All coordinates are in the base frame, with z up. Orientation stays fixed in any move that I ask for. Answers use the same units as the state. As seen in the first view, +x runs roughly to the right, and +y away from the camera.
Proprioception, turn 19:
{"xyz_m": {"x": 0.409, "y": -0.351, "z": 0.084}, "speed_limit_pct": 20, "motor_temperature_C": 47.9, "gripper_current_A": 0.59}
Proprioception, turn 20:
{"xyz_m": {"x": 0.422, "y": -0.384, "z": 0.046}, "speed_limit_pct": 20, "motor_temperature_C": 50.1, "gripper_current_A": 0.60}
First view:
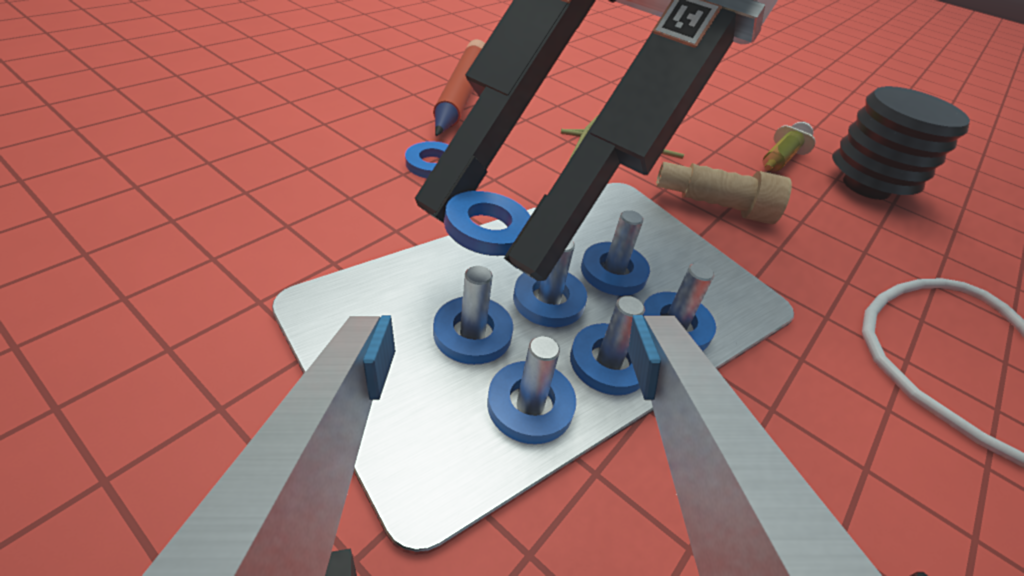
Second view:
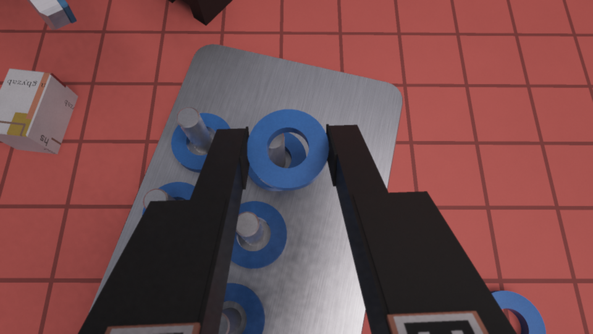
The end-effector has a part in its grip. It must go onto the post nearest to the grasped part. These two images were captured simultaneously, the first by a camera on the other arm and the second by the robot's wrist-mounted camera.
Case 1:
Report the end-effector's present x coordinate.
0.422 m

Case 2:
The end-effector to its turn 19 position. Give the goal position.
{"x": 0.409, "y": -0.351, "z": 0.084}

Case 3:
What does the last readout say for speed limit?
20%

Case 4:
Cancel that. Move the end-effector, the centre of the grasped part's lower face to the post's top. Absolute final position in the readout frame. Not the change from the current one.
{"x": 0.418, "y": -0.397, "z": 0.035}
